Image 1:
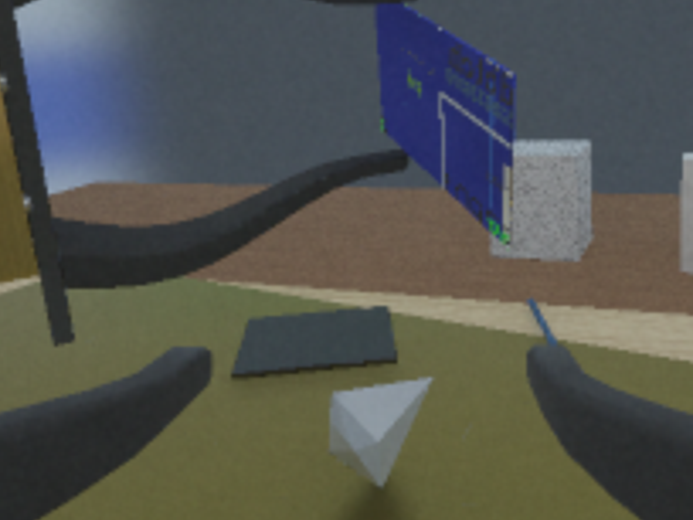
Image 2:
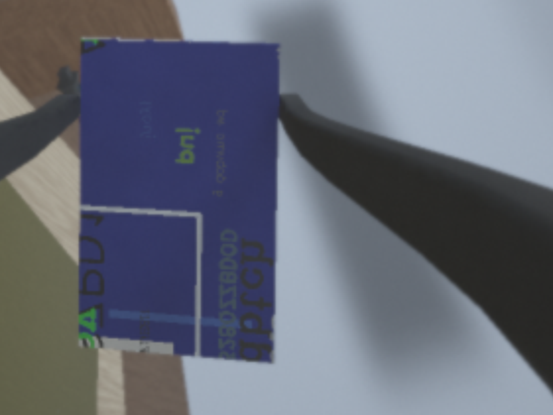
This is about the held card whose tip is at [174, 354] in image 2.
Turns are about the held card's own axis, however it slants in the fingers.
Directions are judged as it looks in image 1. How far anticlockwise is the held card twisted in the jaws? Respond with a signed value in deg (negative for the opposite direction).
6
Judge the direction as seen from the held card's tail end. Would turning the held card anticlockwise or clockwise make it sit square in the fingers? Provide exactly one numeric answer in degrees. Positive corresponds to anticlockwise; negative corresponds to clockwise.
6
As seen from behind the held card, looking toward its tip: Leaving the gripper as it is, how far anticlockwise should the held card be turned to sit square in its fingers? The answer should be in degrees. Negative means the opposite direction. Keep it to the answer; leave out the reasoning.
6
